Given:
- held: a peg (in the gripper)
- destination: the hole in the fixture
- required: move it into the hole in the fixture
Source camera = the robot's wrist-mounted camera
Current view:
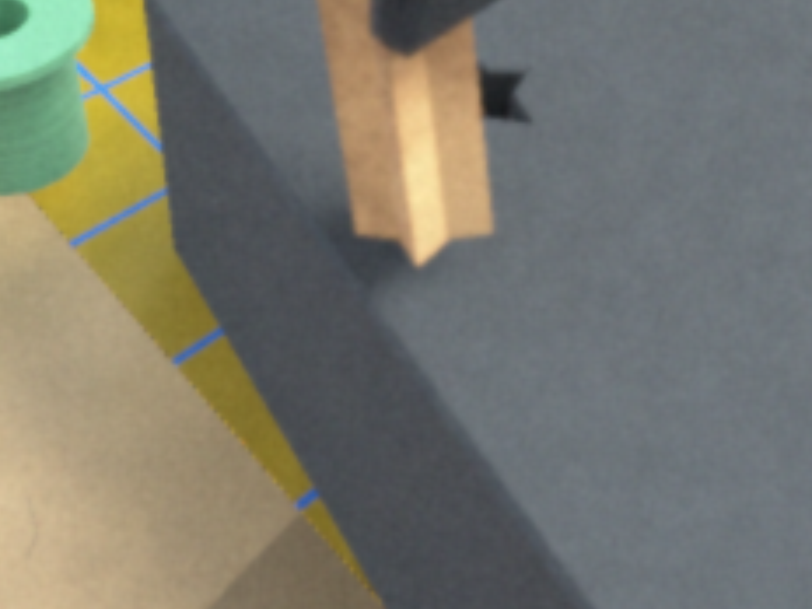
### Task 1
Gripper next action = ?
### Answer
Tilt the peg's back end 9.3 deg right and 8.3 deg closer to the camera, pivoting on its bottom. Twist it 15.1 deg clockwise, as seen from its back end. Shift the peg 0.0038 m right and 0.0230 m farther from the camera. Then slide it straight in.
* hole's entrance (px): (475, 90)
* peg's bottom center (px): (426, 218)
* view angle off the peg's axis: 50.9 deg
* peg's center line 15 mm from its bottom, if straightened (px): (435, 99)
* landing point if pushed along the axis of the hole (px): (424, 248)
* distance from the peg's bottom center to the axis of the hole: 0.0233 m
